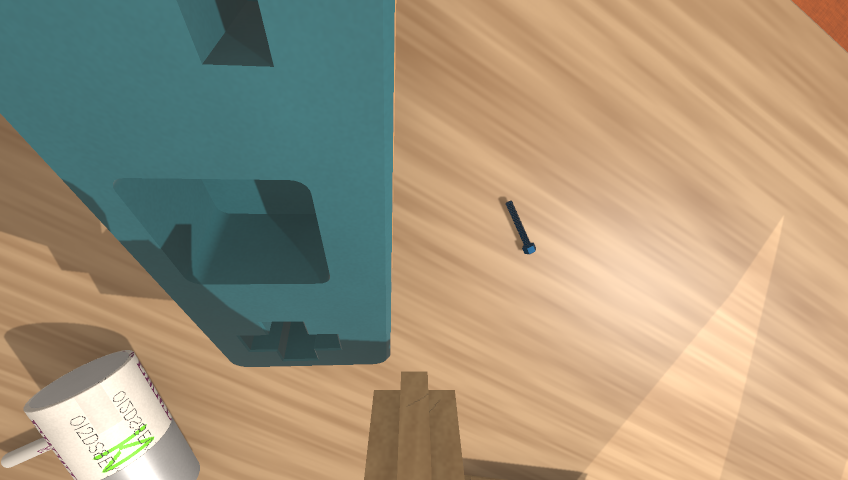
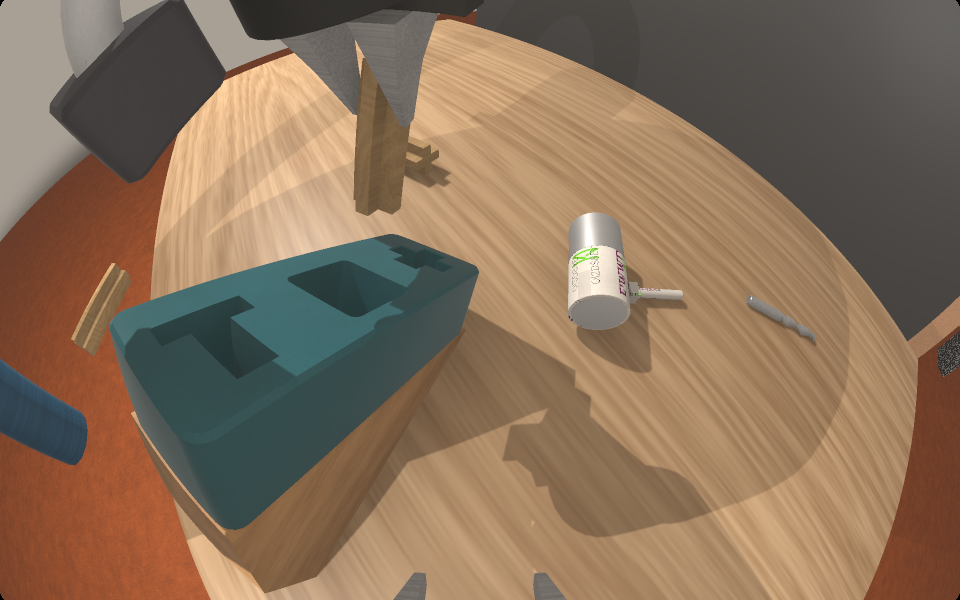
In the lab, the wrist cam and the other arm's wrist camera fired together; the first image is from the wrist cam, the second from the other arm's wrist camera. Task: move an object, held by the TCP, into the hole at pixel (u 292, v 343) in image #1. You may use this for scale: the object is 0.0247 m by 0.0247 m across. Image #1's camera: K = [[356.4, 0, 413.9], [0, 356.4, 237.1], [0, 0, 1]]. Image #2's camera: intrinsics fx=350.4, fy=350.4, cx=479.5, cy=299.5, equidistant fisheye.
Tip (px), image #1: (414, 398)
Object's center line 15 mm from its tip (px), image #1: (414, 447)
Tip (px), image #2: (376, 204)
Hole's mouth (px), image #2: (420, 257)
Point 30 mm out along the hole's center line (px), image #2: (437, 194)
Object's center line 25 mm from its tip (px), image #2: (379, 159)
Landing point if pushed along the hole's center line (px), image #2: (371, 229)
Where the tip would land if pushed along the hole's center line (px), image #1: (412, 353)
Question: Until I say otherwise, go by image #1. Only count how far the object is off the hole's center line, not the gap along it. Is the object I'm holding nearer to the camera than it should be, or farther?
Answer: It's farther than it should be.
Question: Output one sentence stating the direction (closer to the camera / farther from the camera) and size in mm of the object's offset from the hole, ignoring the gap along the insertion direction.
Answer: The object is 7 mm farther from the camera.
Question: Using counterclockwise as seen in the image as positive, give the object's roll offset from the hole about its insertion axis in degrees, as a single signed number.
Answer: 3
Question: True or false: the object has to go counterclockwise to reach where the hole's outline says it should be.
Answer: False.
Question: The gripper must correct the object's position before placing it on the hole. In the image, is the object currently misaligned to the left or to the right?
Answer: To the right
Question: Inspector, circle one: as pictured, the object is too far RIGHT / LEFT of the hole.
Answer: Right
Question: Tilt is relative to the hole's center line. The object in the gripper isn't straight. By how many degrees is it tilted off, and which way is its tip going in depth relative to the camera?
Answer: 19°, tip away from the camera
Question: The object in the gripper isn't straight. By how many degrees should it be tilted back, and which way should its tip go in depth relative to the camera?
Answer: 19°, tip toward the camera
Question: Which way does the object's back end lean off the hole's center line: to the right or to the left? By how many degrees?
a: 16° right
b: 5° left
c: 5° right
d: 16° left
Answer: b
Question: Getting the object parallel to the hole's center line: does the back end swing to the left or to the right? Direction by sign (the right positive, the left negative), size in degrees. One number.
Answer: +5
